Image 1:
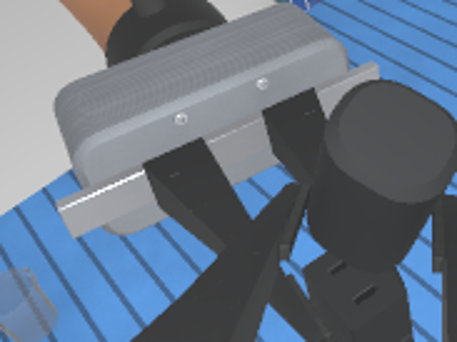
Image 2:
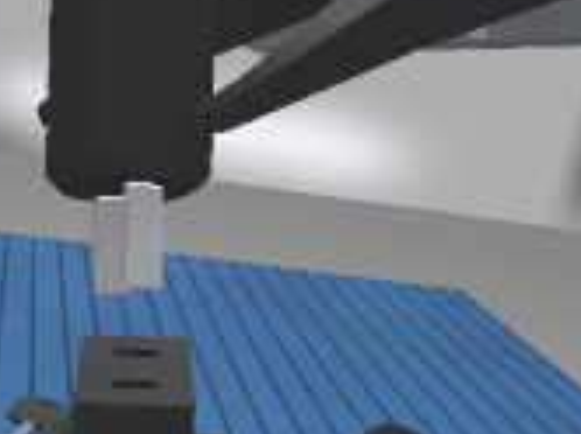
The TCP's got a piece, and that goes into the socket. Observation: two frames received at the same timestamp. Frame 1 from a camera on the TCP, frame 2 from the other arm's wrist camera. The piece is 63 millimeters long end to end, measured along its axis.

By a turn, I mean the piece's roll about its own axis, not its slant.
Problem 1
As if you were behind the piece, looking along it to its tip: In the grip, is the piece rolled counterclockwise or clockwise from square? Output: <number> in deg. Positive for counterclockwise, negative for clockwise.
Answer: -24
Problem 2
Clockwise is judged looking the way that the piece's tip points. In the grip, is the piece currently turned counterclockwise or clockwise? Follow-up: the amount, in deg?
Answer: 24° clockwise
